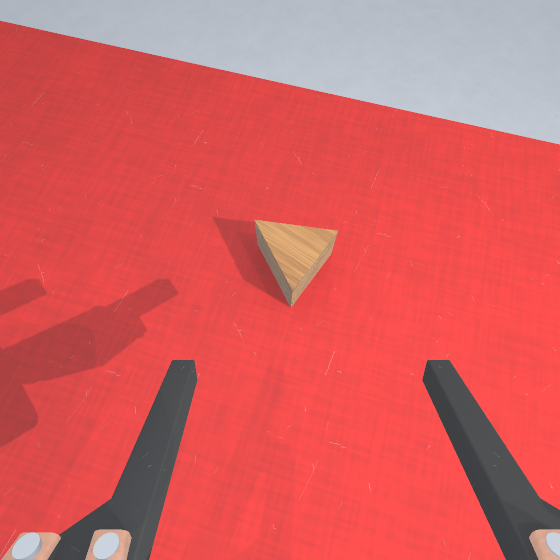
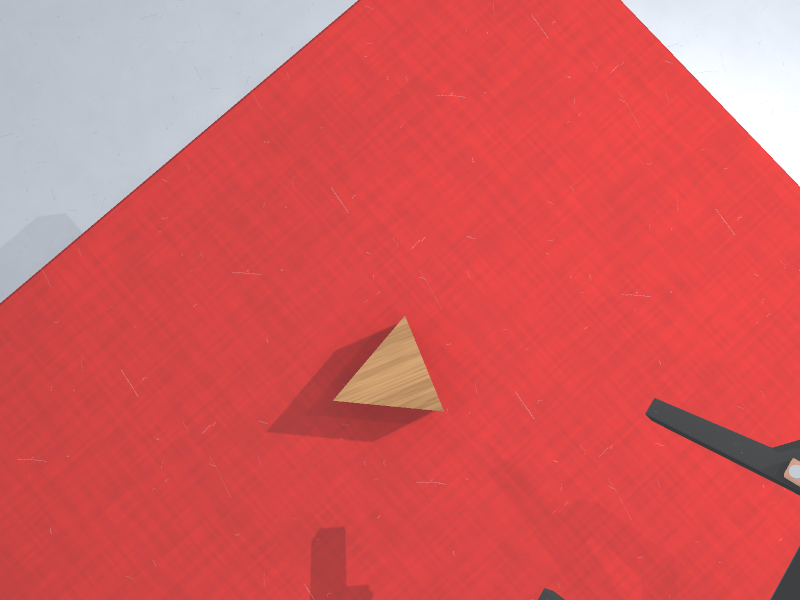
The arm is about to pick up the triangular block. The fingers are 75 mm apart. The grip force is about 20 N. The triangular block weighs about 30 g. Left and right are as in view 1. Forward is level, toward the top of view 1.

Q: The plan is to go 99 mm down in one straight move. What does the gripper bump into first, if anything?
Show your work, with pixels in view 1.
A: Path of the gripper's tip: (310, 370) to (297, 392)
Height above the table: 133 mm to 34 mm
Nothing is in the way.
Answer: Nothing
